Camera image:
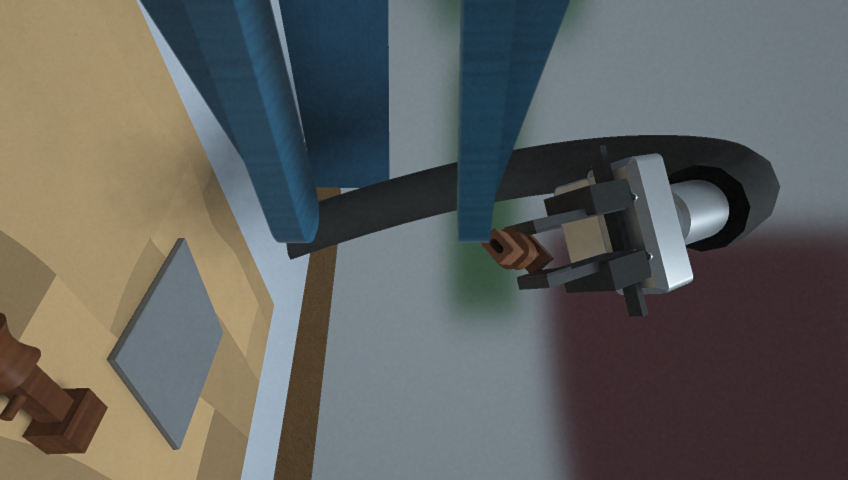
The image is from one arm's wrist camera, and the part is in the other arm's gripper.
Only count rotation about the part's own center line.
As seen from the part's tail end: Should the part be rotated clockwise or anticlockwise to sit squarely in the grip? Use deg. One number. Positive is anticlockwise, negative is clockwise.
29

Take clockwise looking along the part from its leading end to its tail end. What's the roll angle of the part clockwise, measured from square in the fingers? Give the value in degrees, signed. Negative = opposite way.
-29
